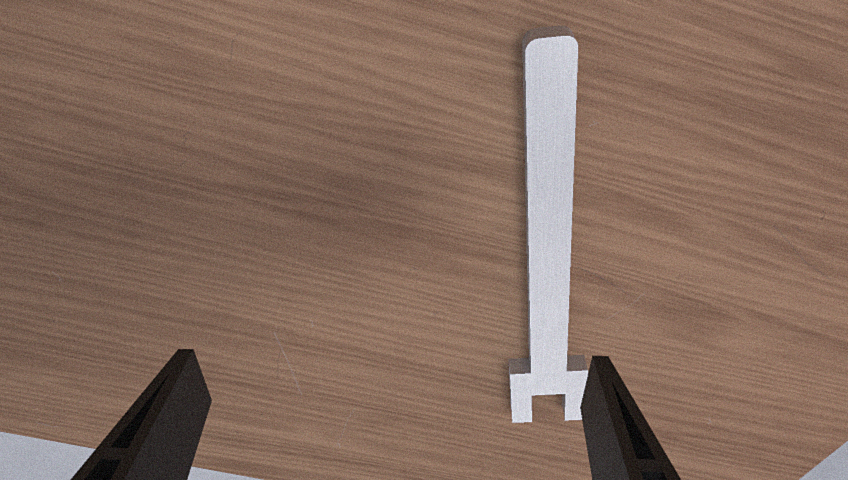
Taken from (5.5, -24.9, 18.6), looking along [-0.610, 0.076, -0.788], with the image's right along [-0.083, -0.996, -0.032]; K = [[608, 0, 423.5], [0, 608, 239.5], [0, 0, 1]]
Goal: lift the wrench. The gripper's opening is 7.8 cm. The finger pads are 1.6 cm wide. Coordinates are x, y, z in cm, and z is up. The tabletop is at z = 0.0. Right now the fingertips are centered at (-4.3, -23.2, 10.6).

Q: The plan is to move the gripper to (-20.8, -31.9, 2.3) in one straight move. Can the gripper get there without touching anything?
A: Yes.

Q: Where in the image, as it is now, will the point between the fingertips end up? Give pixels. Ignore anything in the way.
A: (633, 463)

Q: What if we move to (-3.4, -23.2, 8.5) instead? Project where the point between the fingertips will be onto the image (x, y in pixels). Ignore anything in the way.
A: (394, 277)

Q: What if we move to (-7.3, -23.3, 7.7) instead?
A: (418, 368)

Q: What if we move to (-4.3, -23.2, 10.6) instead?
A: (392, 380)

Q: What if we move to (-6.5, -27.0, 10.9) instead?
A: (579, 454)
